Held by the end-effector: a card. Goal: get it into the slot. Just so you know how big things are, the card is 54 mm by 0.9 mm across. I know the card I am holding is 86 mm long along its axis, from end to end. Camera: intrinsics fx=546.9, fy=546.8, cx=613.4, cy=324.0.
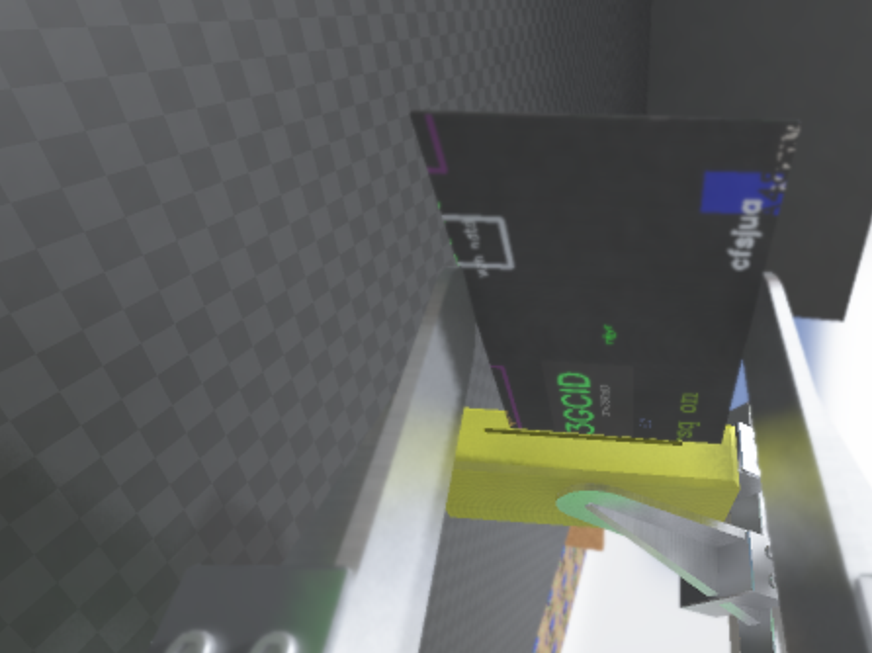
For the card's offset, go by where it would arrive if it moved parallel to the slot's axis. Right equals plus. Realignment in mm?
-8.5 mm
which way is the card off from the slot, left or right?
right
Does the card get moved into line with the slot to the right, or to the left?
left
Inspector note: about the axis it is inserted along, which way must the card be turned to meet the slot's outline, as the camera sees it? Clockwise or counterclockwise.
counterclockwise
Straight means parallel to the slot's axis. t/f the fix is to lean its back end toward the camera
true
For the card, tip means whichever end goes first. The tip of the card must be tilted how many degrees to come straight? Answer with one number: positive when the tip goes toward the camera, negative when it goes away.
-2.2°
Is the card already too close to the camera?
Yes
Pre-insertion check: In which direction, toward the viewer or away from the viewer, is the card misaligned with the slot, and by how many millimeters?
Toward the viewer, 4.3 mm
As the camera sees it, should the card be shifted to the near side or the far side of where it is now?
the far side
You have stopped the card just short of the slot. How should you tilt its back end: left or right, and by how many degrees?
Right, 2.4°
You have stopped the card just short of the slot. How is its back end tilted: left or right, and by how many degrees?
Left, 2.4°
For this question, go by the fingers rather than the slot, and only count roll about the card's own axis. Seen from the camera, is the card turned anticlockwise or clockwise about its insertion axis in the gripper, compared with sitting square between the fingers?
Clockwise
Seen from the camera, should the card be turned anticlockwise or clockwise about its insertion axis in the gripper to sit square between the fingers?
Anticlockwise
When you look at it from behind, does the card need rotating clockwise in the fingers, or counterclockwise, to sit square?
counterclockwise
